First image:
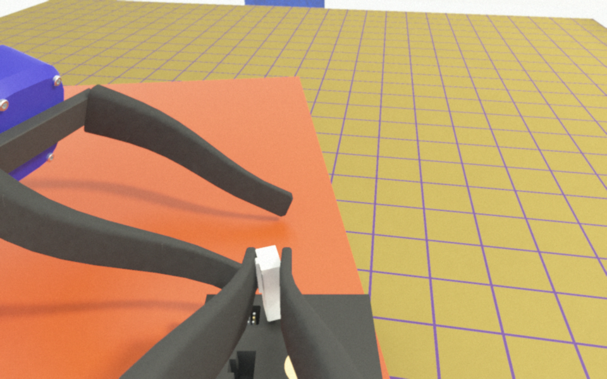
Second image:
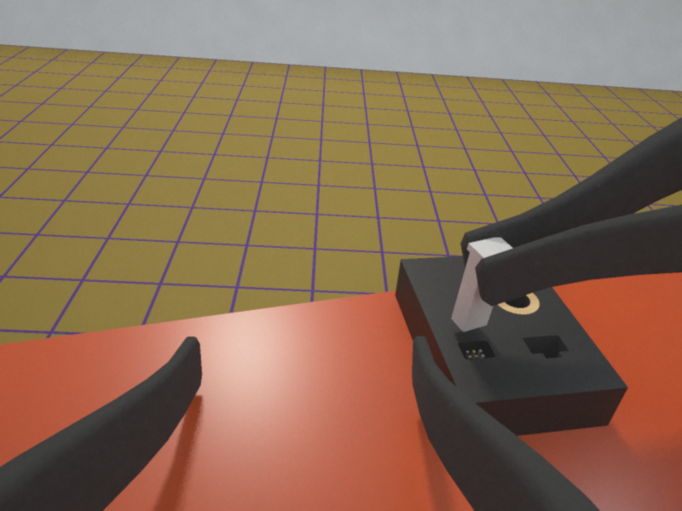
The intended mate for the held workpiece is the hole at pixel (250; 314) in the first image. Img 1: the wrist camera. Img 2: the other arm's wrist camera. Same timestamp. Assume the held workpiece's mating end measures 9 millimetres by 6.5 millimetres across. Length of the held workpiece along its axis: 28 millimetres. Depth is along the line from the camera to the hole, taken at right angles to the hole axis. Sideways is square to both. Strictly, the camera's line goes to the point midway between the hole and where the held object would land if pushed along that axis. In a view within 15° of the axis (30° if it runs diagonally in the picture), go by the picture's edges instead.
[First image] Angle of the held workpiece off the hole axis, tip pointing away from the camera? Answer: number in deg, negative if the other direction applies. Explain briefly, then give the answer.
Tip at (273, 310)
20 mm back along its center line: (269, 273)
If it were straight, that would be at (271, 272)
The difference has a component of 0.6 px toward the camera
At about 2.04 px/mm, that's 0.6 / 2.04 = 0.3 mm
Its upper end leans asin(0.3 / 20) = 1° that way, so its tip points away from the camera
=> 1
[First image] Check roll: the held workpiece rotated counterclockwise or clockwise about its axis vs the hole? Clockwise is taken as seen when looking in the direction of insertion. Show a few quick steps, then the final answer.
Across its tip, its midline runs from (265, 312) to (282, 308)
Matched to the hole, that would run from (265, 310) to (282, 310)
So it's rolled about 15° counterclockwise
=> Counterclockwise
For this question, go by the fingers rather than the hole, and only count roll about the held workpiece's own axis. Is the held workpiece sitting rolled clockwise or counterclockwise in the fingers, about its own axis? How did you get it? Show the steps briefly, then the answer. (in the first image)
Across its tip, its midline runs from (265, 312) to (282, 308)
Square in the fingers, that would run from (265, 310) to (282, 310)
So it's rolled about 15° counterclockwise
=> Counterclockwise
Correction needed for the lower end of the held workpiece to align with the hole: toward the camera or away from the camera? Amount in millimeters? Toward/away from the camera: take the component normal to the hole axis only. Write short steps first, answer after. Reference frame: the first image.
The first image: tip at (273, 310), hole at (250, 314)
The second image: tip at (468, 321), hole at (476, 349)
Let g be the gap along the axis, d the offset away from the first image's camera, and s the offset to the right in the first image
s ≈ 8.7 mm
In the first image it looks 0.4 mm out along the axis: 0.65 g + 0.76 d - 0.03 s = 0.4
In the second image it looks 7.3 mm out along the axis: 0.75 g - 0.42 d + 0.52 s = 7.3
Solving: g = 2.8 mm, d = -1.6 mm
=> 1.6 mm away
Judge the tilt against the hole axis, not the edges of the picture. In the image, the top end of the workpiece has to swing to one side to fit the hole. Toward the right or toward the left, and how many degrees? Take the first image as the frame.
Toward the right, 2°
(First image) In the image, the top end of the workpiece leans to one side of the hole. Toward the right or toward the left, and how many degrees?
Toward the left, 2°
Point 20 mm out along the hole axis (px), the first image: (247, 277)
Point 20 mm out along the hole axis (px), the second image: (491, 295)
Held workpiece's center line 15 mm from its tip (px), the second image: (480, 283)
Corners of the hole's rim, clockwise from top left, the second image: (456, 342), (487, 340), (496, 357), (465, 359)
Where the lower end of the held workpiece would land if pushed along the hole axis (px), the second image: (467, 329)
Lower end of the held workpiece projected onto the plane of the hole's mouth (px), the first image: (274, 315)
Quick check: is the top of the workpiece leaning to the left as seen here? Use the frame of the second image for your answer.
No.
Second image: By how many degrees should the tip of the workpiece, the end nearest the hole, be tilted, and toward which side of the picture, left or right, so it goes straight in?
2° to the right
